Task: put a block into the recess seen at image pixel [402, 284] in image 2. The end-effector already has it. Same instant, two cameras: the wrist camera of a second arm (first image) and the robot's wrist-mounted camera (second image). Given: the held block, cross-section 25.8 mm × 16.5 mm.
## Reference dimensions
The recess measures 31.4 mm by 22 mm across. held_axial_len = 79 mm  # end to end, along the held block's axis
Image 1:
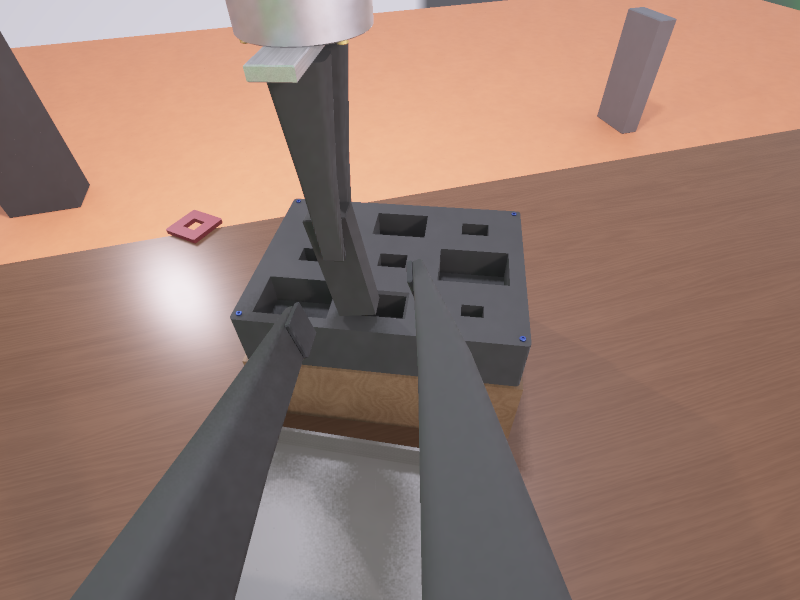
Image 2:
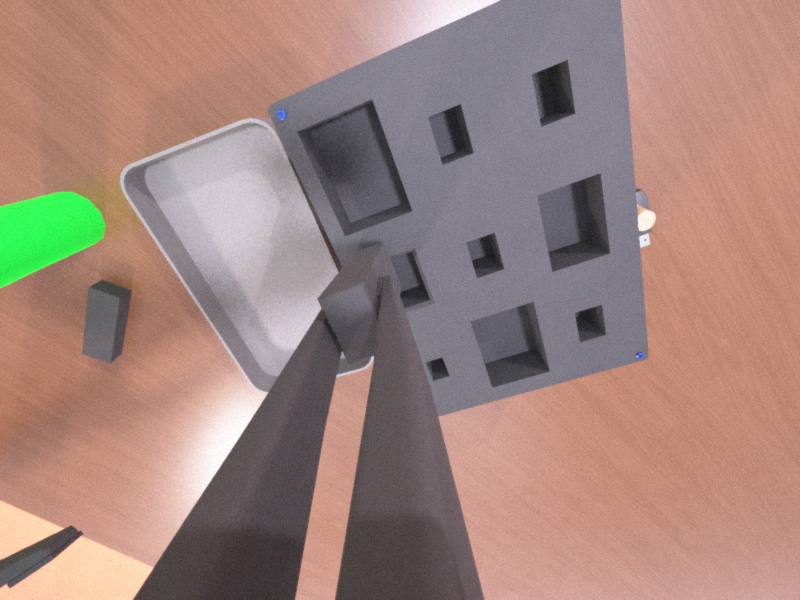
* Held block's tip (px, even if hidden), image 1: (359, 307)
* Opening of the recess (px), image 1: (382, 303)
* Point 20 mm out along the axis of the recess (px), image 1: (381, 283)
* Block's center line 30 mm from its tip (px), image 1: (348, 274)
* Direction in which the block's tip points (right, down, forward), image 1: [0.18, 0.72, 0.67]
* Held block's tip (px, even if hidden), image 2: (378, 269)
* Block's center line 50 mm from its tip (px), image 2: (366, 298)
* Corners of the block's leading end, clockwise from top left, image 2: (356, 253), (382, 242), (399, 285), (374, 294)
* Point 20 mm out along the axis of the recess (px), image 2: (403, 300)
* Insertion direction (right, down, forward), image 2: [0.00, -0.46, 0.89]
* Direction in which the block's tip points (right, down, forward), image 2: [0.04, -0.31, 0.95]
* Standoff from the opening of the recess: 3 mm
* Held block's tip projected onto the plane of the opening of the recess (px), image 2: (378, 266)
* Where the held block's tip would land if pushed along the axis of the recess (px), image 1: (360, 310)

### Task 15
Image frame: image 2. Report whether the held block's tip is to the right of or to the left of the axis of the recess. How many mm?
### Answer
Left, 14 mm

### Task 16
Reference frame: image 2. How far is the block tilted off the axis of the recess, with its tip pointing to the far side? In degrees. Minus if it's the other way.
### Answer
9

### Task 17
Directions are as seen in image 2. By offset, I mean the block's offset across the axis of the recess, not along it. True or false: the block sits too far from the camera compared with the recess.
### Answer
False

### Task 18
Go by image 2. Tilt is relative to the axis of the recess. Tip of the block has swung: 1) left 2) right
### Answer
2

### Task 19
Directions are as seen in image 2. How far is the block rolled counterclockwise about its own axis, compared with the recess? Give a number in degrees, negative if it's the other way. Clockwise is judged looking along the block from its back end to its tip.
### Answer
1
